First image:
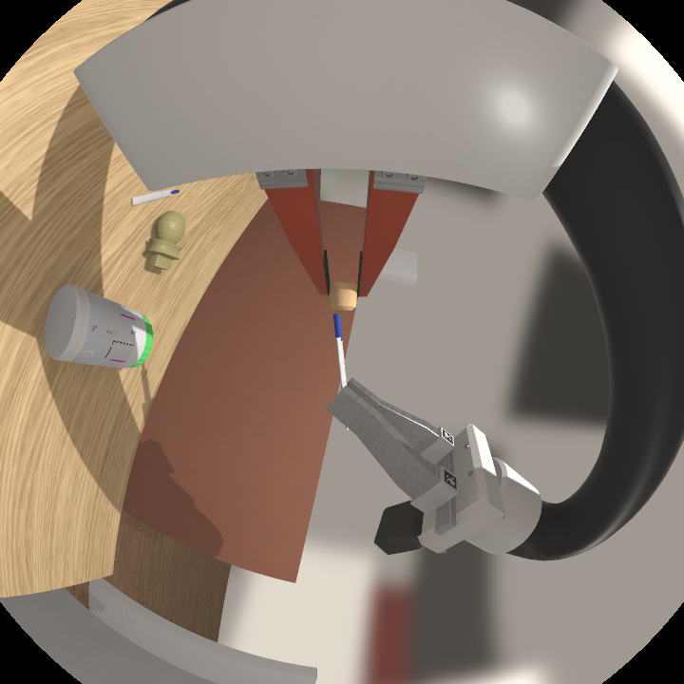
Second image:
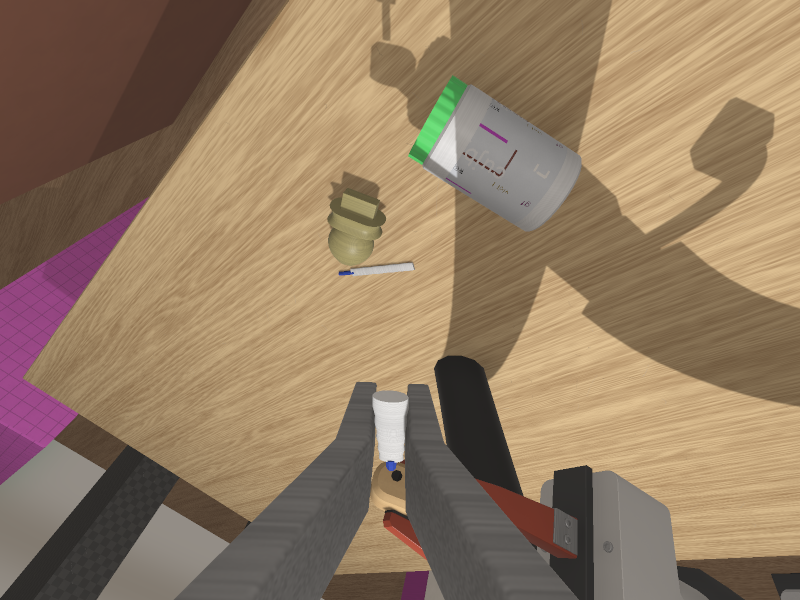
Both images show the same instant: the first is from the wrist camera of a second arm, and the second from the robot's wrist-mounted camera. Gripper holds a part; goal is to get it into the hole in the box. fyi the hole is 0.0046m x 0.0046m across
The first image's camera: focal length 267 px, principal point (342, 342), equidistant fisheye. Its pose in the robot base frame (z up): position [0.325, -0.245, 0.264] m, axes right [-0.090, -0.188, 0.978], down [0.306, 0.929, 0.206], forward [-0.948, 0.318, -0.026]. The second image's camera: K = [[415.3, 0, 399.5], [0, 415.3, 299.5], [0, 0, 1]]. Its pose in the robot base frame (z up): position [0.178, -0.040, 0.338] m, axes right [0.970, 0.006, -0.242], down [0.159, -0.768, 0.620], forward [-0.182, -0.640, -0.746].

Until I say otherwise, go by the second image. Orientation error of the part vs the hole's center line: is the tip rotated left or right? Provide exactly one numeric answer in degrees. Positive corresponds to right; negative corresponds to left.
3
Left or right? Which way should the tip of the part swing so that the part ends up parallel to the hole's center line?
left
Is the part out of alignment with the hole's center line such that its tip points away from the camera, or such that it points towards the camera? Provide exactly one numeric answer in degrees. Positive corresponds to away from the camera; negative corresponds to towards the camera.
9
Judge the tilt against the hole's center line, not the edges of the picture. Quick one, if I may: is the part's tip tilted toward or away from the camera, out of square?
Away
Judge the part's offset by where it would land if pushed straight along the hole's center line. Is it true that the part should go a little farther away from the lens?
No
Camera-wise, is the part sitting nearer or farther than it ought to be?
farther
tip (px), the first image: (336, 314)
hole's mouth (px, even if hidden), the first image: (339, 308)
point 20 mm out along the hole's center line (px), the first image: (337, 339)
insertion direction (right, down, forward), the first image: [0.06, -0.98, -0.17]
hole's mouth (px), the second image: (396, 475)
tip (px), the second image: (391, 465)
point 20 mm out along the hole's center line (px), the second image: (402, 459)
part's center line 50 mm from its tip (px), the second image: (390, 434)
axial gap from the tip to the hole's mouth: 3.9 mm
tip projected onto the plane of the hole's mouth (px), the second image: (390, 469)
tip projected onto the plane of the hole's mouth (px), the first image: (336, 308)
